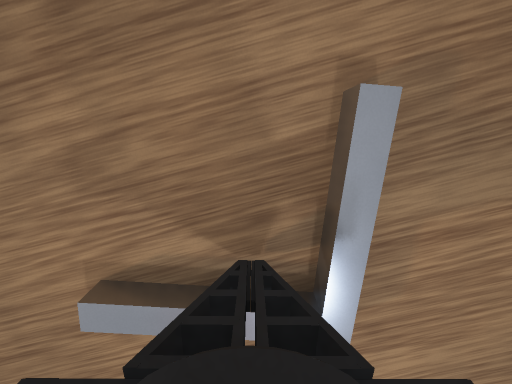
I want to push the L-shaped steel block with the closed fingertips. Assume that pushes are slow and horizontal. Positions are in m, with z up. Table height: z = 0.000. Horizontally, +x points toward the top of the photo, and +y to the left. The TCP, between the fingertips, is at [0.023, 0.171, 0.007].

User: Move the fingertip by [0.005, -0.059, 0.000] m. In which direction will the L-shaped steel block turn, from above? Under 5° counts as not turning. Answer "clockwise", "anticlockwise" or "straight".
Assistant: straight

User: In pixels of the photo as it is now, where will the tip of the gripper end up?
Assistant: [372, 255]

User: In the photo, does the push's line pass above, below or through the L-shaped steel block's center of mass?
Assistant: Through it

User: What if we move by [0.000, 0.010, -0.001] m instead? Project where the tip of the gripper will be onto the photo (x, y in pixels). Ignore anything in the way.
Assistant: [231, 264]

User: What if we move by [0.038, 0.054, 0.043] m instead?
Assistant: [55, 226]

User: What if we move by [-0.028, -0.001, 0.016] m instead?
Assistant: [253, 339]
